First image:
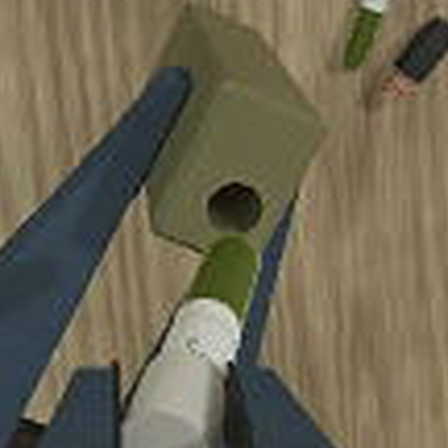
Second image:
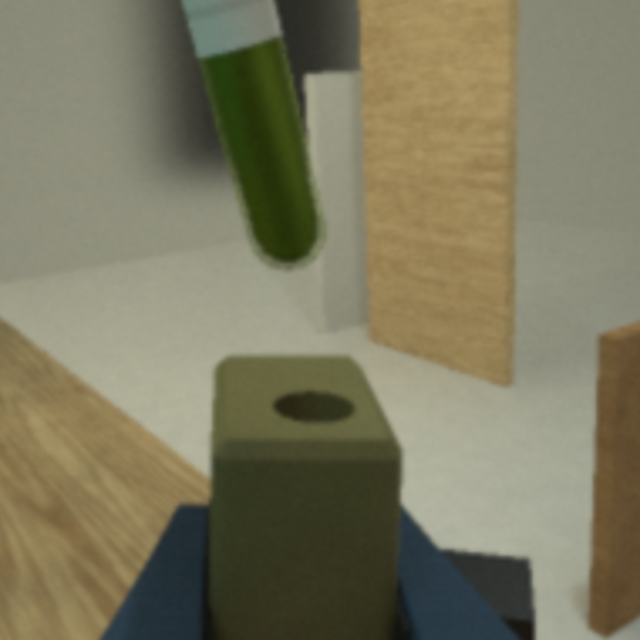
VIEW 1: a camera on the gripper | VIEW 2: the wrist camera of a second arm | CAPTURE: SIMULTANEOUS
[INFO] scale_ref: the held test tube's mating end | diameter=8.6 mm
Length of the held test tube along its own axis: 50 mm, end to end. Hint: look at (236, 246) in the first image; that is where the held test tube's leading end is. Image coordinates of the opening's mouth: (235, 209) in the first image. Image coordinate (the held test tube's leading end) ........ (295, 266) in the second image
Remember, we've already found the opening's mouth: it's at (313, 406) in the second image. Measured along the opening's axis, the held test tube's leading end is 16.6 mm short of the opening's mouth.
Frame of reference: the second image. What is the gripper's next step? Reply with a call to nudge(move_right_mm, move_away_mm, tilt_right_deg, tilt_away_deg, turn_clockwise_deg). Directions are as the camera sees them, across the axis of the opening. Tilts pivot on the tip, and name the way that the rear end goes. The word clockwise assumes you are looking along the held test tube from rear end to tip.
nudge(2.4, 0.2, 14, 9, 0)

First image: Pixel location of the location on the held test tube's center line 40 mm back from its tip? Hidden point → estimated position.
(182, 397)

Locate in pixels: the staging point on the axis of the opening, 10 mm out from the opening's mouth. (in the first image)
(243, 234)

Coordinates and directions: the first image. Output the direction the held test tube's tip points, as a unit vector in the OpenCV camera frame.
[0.27, -0.29, 0.92]

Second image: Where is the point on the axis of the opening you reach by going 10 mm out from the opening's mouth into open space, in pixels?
(315, 323)

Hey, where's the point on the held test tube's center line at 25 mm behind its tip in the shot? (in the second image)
(238, 41)

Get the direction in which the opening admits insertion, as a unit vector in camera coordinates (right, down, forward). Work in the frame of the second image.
[0.00, 0.98, 0.21]

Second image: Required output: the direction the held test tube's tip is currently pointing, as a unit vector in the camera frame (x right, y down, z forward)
[0.26, 0.91, 0.33]

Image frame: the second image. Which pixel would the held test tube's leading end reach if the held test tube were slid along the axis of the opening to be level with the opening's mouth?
(293, 406)

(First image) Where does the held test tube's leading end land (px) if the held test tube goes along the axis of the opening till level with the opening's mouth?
(222, 203)
